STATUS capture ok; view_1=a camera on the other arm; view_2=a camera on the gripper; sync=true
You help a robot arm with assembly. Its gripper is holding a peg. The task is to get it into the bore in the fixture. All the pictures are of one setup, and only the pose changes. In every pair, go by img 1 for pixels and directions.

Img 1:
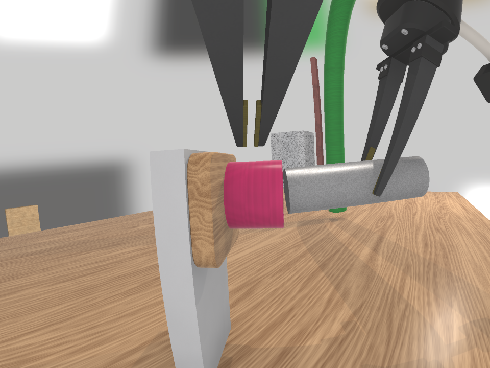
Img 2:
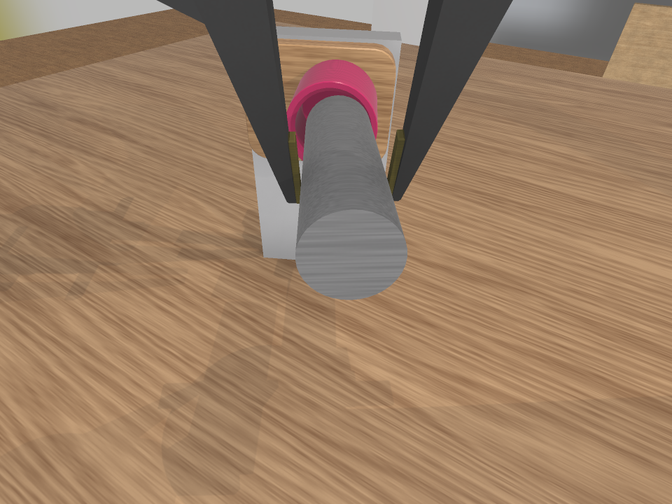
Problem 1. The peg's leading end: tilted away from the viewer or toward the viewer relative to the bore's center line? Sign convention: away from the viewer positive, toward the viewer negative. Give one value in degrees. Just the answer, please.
-5.5

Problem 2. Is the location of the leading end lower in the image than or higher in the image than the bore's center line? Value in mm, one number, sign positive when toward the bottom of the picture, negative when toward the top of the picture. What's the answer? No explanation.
-2

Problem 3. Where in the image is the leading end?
[286, 191]

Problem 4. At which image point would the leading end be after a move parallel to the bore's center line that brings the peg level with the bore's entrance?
[283, 191]

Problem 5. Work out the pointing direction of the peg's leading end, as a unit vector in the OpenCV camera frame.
[-0.99, 0.10, 0.05]

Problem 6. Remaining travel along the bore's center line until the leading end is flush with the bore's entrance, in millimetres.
2 mm

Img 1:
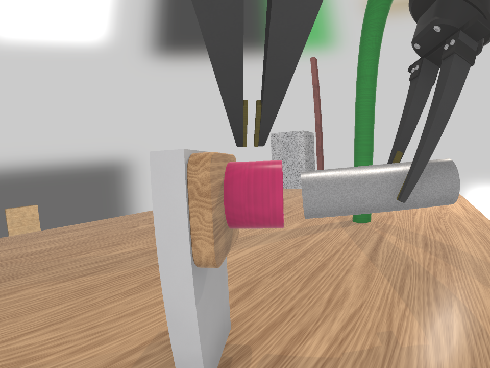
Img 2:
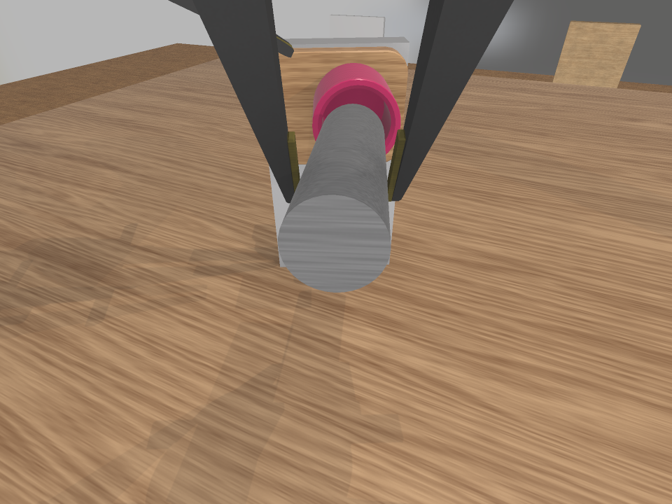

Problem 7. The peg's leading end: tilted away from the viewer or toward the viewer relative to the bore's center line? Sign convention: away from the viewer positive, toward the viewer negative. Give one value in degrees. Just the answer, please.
7.0

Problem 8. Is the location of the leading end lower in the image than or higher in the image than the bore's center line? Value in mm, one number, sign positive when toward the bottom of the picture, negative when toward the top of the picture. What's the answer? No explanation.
1

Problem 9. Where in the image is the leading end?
[303, 195]

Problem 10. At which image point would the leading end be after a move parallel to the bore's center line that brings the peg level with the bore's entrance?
[283, 195]

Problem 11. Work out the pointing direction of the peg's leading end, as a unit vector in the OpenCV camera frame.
[-0.96, 0.09, 0.26]

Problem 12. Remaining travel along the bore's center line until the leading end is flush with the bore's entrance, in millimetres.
13 mm

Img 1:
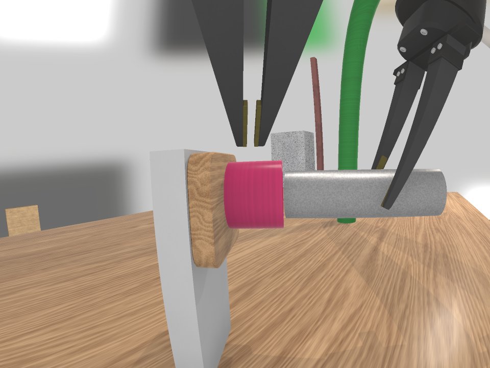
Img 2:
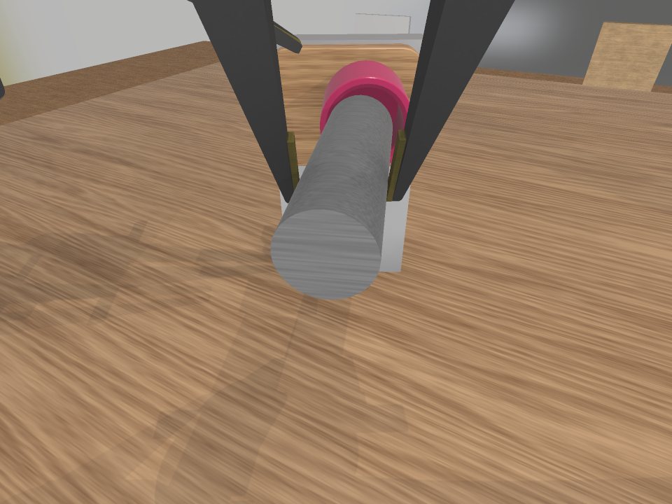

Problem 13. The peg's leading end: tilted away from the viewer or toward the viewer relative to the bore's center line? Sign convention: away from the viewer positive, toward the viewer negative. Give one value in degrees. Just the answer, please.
6.7

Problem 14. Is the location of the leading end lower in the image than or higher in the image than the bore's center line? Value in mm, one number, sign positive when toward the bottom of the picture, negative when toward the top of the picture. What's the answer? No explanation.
0

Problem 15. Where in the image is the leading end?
[286, 194]

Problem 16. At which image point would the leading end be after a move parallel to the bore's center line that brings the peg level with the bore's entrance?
[283, 194]

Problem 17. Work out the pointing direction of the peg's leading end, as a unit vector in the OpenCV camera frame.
[-0.96, 0.01, 0.26]

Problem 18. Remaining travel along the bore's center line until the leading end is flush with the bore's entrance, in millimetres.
2 mm

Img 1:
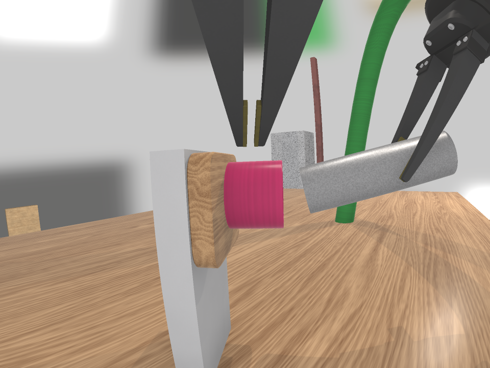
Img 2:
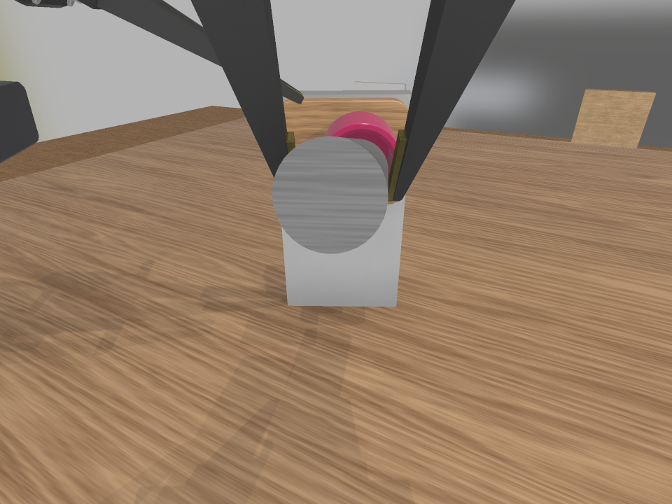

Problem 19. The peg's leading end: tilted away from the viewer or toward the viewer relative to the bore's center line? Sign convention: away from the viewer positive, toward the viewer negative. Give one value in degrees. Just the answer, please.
7.2

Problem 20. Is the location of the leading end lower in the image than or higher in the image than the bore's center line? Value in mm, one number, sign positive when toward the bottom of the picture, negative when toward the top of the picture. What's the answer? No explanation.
-2

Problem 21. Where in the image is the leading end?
[305, 190]

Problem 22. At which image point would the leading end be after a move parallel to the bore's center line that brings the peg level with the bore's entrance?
[283, 191]

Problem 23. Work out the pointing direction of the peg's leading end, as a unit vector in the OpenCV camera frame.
[-0.93, 0.25, 0.26]

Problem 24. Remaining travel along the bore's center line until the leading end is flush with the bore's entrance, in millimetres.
15 mm
